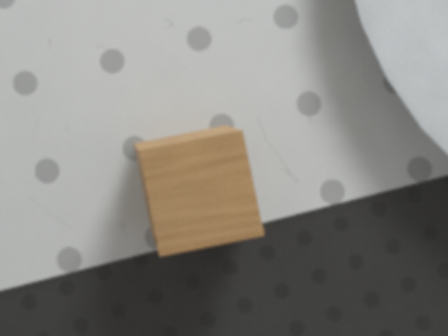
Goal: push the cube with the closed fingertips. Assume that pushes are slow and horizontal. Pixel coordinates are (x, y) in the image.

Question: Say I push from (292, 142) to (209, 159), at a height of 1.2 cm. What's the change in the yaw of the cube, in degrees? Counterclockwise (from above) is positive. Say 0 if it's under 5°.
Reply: 26
